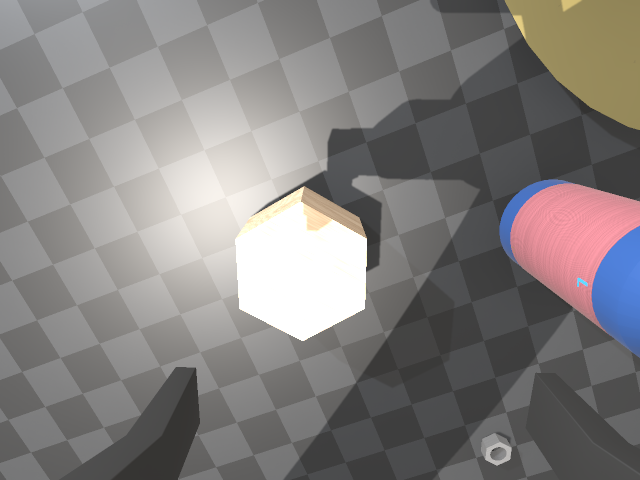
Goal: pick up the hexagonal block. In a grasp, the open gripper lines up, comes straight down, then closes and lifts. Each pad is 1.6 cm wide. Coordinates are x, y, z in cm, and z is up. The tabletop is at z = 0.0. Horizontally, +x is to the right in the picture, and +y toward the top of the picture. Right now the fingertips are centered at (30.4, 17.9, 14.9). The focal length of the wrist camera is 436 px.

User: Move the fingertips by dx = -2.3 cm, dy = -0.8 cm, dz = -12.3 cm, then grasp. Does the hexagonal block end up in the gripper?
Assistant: Yes.
